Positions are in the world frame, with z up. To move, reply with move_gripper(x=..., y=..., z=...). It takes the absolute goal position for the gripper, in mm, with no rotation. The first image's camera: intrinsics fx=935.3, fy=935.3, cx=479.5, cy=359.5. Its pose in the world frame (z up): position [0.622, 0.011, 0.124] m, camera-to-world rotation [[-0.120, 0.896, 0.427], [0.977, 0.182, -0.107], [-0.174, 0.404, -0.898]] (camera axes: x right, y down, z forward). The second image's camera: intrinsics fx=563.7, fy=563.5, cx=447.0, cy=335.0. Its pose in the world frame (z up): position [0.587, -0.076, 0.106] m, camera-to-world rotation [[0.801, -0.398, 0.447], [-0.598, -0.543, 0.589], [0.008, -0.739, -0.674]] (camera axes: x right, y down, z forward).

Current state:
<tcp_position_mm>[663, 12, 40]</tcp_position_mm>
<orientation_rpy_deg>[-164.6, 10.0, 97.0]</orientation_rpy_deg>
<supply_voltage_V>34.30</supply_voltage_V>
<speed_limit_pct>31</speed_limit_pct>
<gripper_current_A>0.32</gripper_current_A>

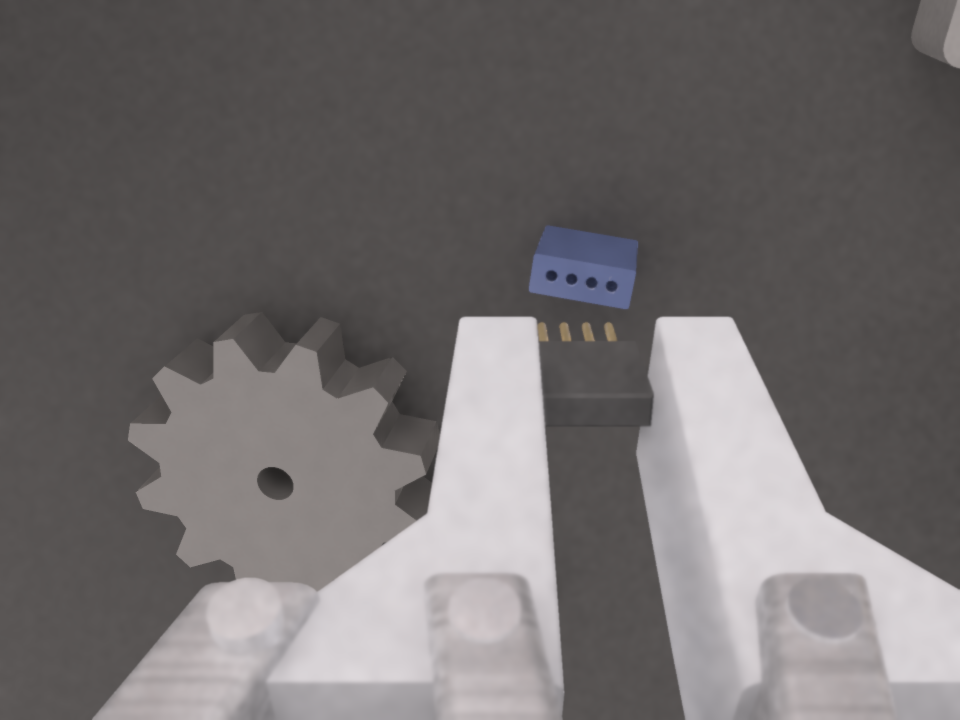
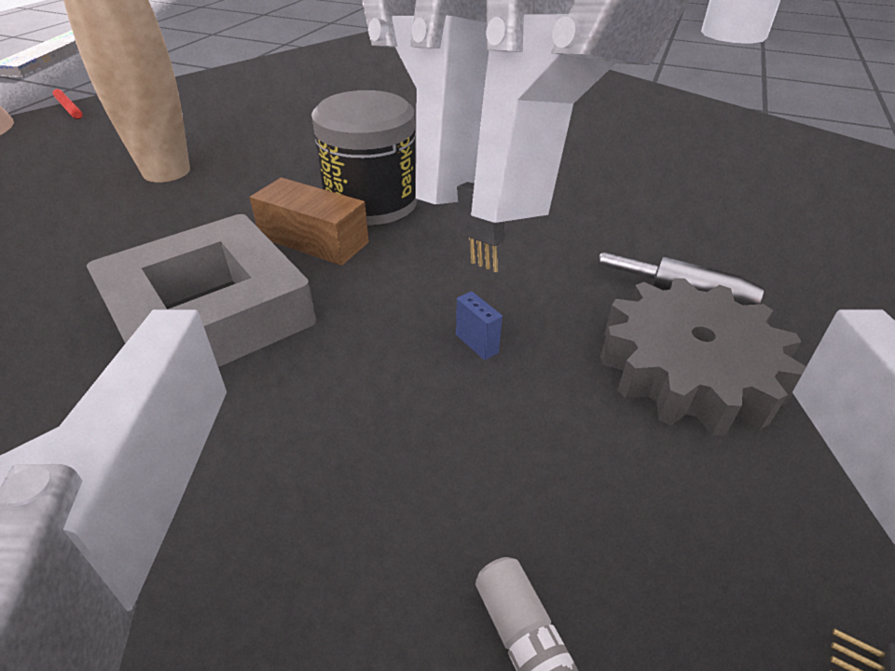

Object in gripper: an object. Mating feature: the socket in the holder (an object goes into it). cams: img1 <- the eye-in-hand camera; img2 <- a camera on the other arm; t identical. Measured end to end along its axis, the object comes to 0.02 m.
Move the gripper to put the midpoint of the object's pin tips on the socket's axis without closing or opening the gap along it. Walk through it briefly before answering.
Now at [663, 12, 40]
Move by [-1, 0, 0]
x: 663 - 1 = 662
y: 12 + 0 = 12
z: 40 + 0 = 40
So: move_gripper(x=662, y=12, z=40)
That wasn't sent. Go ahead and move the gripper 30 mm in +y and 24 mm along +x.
move_gripper(x=687, y=42, z=40)
